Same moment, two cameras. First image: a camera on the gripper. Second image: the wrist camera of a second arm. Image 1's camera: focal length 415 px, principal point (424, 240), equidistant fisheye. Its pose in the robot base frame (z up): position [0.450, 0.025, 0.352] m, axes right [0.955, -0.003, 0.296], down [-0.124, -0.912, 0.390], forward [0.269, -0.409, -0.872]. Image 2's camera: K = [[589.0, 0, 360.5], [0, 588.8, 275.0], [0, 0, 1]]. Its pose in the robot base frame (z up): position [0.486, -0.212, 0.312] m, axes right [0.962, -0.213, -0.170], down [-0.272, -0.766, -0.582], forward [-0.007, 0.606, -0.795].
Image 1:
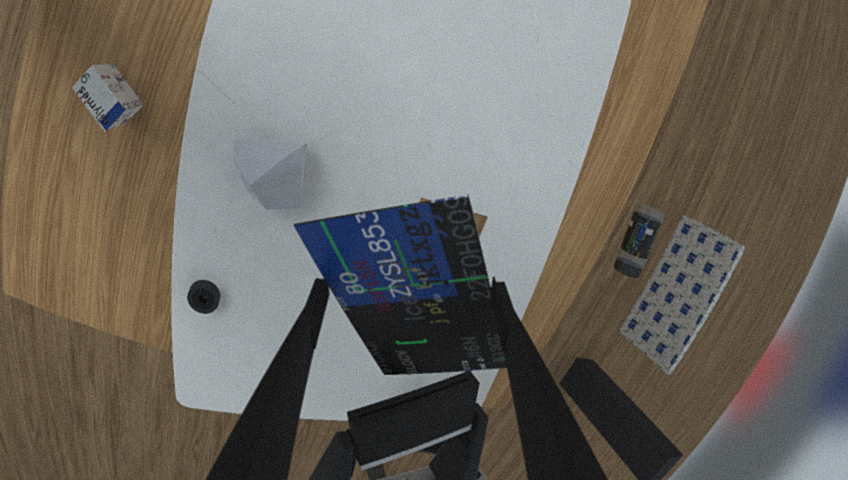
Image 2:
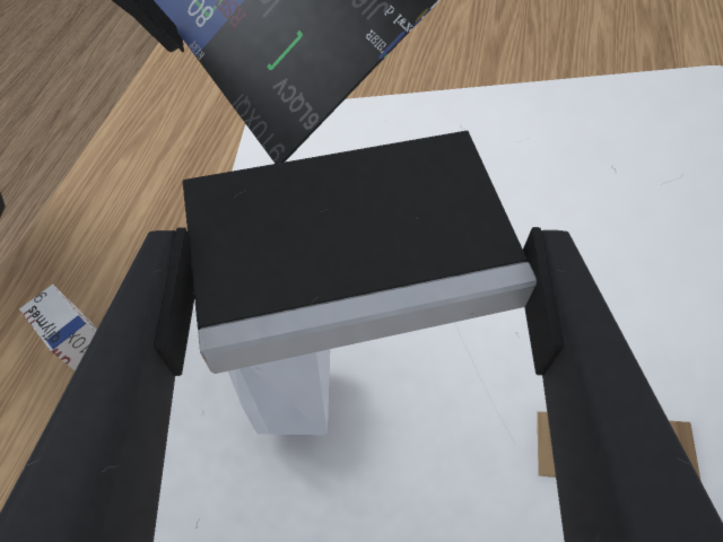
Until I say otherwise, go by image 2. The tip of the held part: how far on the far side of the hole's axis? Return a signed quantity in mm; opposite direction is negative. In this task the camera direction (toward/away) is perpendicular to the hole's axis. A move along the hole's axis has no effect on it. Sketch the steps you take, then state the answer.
Image 2: tip at (357, 85), hole at (330, 168)
Image 1: tip at (444, 371), hole at (415, 398)
Let g be the gap along the axis, d the offset away from image 2's camera, and s the offset to the right in image 2
s ≈ 11.3 mm
In image 2 it looks 16.6 mm out along the axis: 0.75 g - 0.66 d + 0.04 s = 16.6
In image 1 it looks 11.5 mm out along the axis: 0.61 g + 0.77 d + 0.2 s = 11.5
Solving: g = 18.9 mm, d = -3.0 mm
Final answer: -3.0
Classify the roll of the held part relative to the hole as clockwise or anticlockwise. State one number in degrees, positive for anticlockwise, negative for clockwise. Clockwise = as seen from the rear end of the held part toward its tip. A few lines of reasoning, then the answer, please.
Across its tip, its midline runs from (282, 163) to (438, 0)
Matched to the hole, that would run from (259, 128) to (445, 47)
So it's rolled about 33° clockwise
Final answer: -33
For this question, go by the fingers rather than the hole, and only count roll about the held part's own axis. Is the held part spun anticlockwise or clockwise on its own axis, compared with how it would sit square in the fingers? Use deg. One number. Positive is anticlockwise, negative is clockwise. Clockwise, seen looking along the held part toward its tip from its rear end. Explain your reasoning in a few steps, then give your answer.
Across its tip, its midline runs from (282, 163) to (438, 0)
Square in the fingers, that would run from (275, 158) to (442, 9)
So it's rolled about 7° clockwise
Final answer: -7
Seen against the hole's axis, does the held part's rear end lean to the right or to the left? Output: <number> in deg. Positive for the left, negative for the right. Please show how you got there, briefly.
Tip at (357, 85)
30 mm back along its center line: (294, 17)
If it were straight, that would be at (330, 8)
The difference has a component of 37.5 px to the left
At about 3.9 px/mm, that's 37.5 / 3.9 = 9.6 mm
Its rear end leans asin(9.6 / 30) = 19° that way, so its tip points to the right
Final answer: 19
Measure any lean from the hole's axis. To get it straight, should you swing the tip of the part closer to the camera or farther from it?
closer
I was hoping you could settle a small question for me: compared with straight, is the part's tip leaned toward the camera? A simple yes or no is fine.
No
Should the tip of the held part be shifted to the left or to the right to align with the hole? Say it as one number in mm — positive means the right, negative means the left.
-11.3
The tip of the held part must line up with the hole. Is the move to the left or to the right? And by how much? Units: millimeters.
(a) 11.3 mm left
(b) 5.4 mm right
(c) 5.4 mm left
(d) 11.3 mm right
a
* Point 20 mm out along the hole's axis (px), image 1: (416, 369)
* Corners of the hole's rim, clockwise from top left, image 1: (359, 415), (465, 378), (467, 380), (360, 418)
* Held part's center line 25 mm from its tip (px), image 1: (429, 338)
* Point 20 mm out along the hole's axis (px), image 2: (313, 106)
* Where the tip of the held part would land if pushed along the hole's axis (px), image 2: (376, 143)
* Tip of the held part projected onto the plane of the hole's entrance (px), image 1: (441, 398)
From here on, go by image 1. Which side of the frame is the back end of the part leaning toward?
Left
